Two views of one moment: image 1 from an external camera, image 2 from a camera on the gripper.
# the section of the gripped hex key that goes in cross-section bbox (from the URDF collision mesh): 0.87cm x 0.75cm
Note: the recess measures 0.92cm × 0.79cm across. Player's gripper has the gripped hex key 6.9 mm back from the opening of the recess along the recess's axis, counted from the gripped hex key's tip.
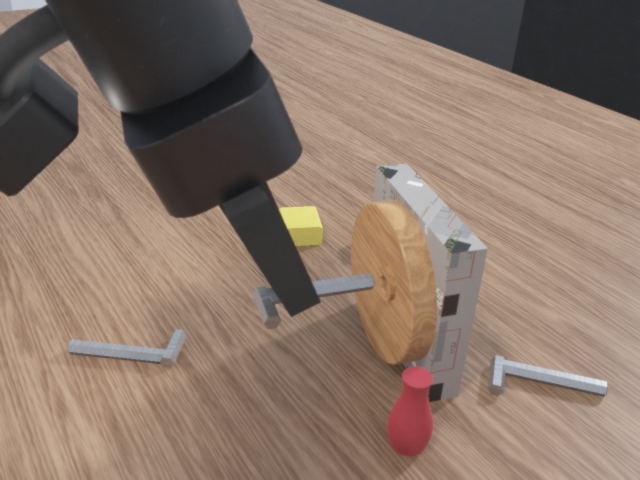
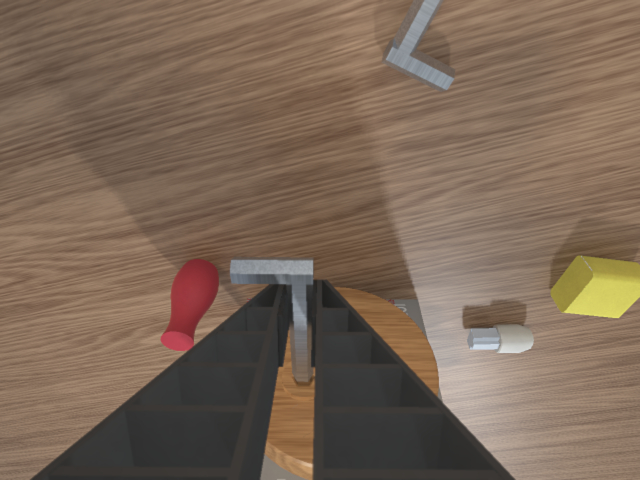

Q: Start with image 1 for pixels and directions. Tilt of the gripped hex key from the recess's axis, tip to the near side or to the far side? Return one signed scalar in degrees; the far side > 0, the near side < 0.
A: 0

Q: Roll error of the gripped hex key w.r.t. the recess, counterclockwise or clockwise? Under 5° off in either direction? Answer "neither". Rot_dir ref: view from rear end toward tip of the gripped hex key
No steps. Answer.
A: neither

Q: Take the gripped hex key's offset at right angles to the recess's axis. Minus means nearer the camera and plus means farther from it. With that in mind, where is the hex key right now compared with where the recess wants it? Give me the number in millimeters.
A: -2.0 mm

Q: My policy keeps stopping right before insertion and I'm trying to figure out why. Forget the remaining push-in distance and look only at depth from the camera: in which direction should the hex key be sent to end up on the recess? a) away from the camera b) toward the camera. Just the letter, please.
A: a
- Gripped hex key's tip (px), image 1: (372,281)
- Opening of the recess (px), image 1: (383,283)
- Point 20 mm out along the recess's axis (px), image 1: (347,289)
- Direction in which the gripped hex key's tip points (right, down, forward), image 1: [0.96, -0.12, 0.26]
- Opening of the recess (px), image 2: (303,376)
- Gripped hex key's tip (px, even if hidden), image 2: (302,373)
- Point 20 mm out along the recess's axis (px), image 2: (303,348)
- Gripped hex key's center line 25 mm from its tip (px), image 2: (301,336)
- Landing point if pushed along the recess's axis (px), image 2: (303,382)
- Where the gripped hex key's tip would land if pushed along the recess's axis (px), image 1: (384,279)

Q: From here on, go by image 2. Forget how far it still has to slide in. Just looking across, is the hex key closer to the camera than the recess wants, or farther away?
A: closer

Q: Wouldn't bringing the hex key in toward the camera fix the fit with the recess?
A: No
